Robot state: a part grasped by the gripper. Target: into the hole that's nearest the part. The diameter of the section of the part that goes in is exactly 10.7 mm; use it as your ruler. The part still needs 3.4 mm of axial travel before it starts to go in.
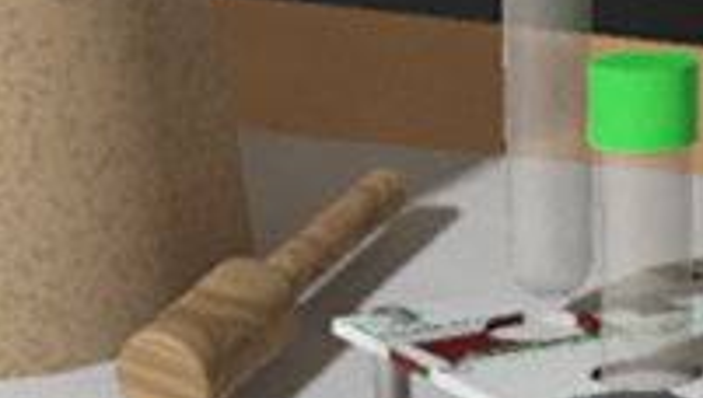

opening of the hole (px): x=537, y=325
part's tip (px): x=551, y=297
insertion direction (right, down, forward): [0.05, 0.95, 0.30]
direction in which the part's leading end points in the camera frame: [0.05, 0.95, 0.30]
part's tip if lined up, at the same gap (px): x=536, y=299
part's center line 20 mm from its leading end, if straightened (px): x=548, y=142
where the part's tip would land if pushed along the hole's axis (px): x=552, y=322
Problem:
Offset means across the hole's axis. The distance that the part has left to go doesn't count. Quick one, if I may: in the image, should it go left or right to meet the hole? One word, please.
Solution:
left
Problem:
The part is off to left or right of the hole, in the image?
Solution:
Right
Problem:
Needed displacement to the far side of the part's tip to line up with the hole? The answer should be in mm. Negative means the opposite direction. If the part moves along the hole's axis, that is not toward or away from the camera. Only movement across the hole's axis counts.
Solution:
-1.2
